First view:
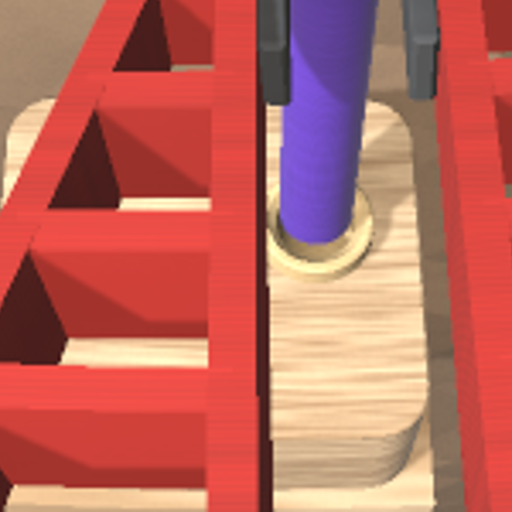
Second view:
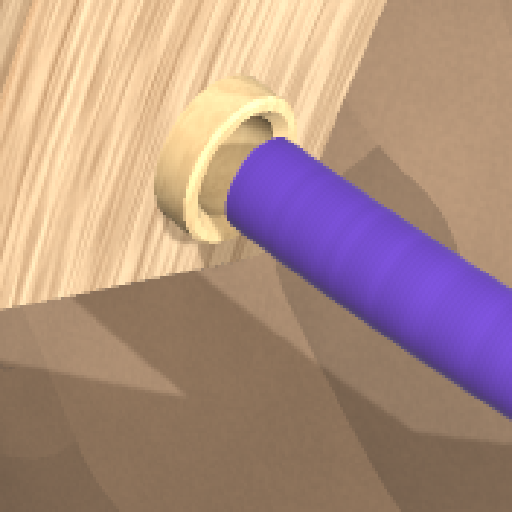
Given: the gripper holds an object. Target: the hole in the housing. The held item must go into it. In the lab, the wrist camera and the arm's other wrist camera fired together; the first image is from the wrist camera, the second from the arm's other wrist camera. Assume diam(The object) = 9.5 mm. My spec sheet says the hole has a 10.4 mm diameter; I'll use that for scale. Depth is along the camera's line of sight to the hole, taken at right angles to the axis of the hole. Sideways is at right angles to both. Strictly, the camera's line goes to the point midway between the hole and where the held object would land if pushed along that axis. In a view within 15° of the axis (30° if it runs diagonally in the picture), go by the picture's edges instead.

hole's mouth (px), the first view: (316, 218)
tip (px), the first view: (316, 211)
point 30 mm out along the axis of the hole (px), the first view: (323, 120)
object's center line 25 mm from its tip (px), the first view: (322, 129)
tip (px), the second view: (260, 183)
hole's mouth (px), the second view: (244, 173)
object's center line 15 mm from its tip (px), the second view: (384, 270)
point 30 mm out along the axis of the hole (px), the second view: (503, 351)
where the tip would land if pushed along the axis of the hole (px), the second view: (246, 173)
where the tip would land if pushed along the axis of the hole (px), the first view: (316, 216)

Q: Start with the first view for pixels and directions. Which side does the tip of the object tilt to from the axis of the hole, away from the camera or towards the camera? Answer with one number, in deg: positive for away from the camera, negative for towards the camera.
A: 0.0
